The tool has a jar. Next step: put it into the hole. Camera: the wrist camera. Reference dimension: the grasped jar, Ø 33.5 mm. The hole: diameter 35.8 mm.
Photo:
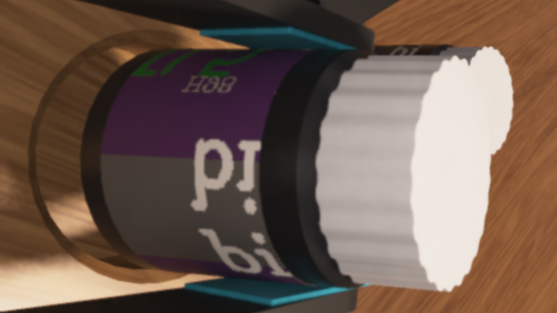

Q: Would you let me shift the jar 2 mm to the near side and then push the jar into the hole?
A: No. That move goes the wrong way. Swing the jar's rear end 11 deg to the near side, pivoting on its leading end. Move the jar 2 mm to the far side. Then push it straight in.
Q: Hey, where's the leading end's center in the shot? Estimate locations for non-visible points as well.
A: [167, 160]
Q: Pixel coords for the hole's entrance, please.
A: [167, 158]
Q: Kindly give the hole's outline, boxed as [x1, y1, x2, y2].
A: [44, 43, 256, 270]
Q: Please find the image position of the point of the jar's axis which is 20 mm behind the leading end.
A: [282, 165]
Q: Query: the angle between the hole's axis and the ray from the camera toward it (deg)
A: 37
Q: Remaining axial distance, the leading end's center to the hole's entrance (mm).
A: 3 mm
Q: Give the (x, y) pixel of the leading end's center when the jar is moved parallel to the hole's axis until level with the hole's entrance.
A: [154, 158]
